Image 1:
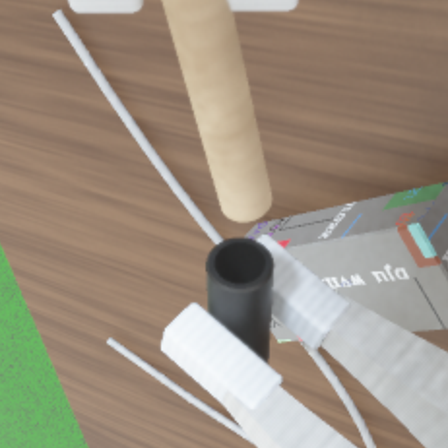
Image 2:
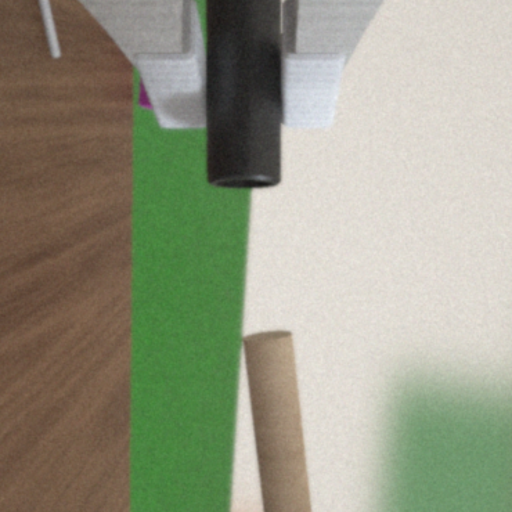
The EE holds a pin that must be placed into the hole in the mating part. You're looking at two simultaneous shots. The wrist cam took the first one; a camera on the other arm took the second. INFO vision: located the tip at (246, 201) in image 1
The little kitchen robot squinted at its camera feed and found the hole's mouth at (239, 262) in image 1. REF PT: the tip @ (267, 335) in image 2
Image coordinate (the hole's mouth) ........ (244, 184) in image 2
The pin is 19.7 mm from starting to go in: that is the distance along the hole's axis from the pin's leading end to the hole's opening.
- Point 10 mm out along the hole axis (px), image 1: (240, 220)
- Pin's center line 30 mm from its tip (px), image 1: (199, 12)
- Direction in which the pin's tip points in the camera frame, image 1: [0.17, 0.54, 0.82]
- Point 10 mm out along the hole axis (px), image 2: (244, 260)
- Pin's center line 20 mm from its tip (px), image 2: (284, 482)
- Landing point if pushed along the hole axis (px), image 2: (267, 180)
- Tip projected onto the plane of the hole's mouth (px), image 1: (245, 289)

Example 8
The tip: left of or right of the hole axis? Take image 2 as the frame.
Right

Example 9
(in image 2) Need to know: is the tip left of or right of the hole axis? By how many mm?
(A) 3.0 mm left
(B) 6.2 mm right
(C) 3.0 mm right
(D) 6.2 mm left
C

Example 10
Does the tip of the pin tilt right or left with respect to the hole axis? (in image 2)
Left

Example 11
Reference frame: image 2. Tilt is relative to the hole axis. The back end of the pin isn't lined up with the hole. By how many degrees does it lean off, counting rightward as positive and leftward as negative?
+7°

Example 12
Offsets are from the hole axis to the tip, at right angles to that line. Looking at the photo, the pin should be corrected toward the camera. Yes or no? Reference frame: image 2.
No

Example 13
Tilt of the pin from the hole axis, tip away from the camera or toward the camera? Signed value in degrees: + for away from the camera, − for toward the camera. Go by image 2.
-7

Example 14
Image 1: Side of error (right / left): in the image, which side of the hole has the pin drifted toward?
Right

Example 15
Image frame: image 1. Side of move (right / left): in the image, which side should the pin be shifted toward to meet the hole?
Left

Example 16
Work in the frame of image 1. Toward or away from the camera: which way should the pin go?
Away from the camera

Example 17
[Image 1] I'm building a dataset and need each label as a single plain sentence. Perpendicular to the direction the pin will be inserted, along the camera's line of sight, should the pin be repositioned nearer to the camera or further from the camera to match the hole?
It should be repositioned further from the camera.
